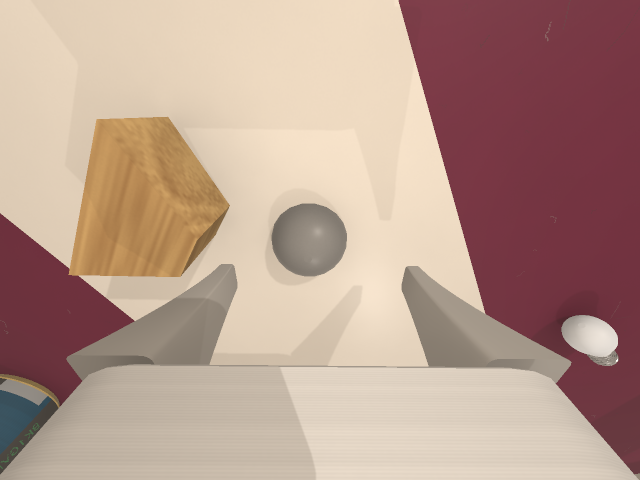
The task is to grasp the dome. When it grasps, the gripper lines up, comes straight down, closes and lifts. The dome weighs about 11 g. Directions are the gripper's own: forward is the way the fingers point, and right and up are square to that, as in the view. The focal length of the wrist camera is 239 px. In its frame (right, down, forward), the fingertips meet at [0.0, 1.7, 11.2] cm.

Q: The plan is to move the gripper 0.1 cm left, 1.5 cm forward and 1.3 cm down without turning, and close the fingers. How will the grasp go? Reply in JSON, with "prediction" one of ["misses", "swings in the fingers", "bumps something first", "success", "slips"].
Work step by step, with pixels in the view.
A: Open fingertips: [246, 278] and [388, 279]
Their height above the table: 1.1 cm
Way in: clear.
The fingers overlap it by 0.6 cm from their tips.
They meet a corner or a slope.
That's too steep for friction to hold.
Answer: {"prediction": "slips"}

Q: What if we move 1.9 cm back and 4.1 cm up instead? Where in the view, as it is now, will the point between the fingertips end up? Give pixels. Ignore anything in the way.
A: [321, 207]

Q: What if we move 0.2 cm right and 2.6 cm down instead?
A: [322, 316]
